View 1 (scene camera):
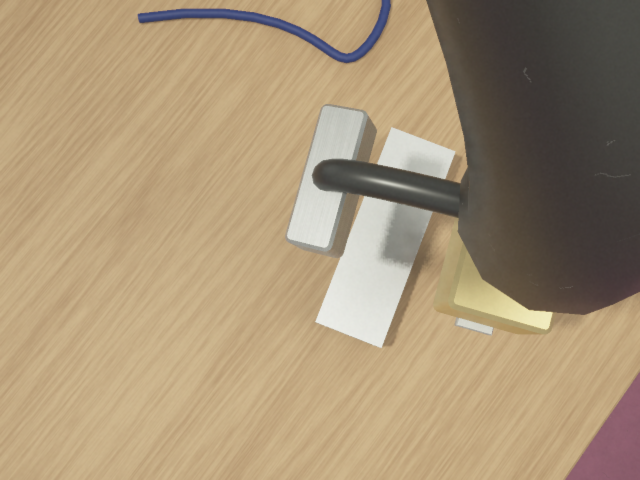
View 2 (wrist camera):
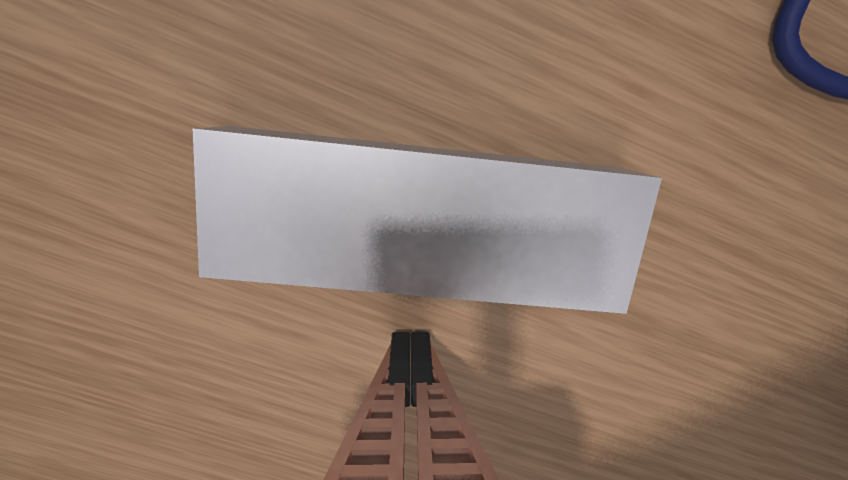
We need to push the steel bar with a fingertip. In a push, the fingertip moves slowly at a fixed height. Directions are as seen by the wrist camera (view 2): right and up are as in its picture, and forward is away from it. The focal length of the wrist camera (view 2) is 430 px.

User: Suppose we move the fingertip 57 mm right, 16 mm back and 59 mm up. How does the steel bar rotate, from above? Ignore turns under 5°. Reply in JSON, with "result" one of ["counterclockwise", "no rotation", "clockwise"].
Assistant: {"result": "counterclockwise"}

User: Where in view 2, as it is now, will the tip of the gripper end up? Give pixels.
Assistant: (576, 180)
